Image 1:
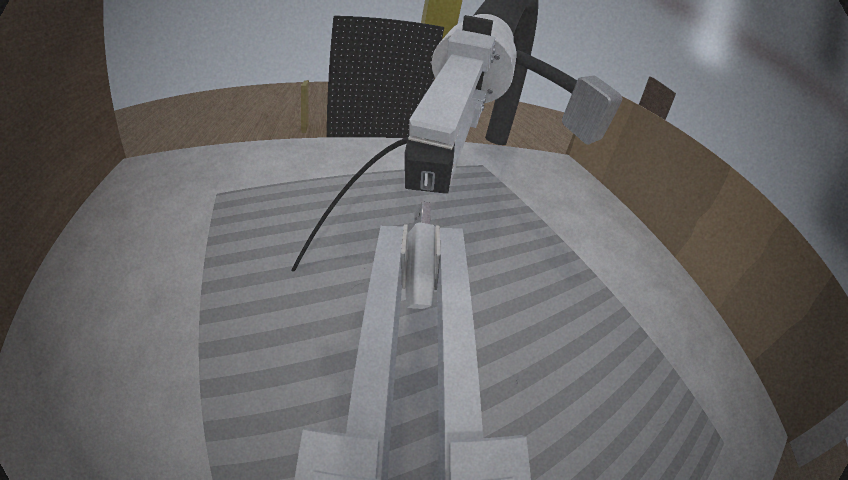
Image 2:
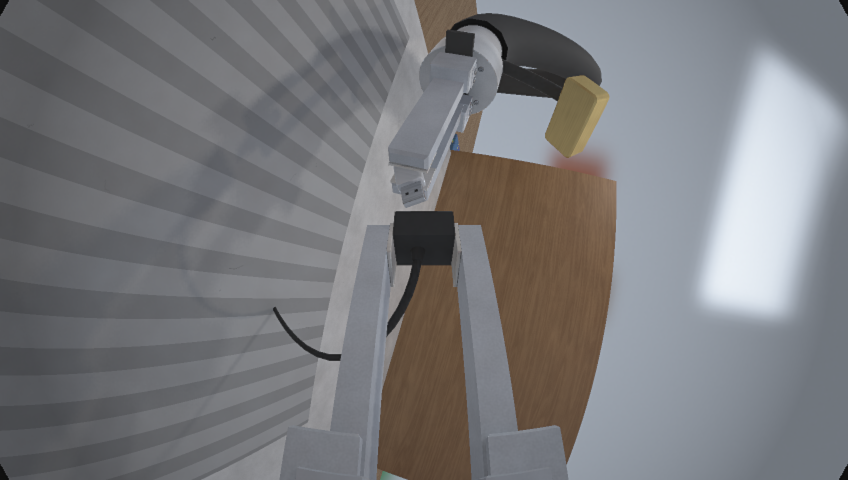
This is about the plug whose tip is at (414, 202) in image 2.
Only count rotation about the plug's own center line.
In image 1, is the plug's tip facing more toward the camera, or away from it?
Away
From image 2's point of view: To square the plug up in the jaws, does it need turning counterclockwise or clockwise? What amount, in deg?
Clockwise, 19 degrees
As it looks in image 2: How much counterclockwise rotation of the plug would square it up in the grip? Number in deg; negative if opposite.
-19
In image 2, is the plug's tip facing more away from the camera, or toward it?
Toward
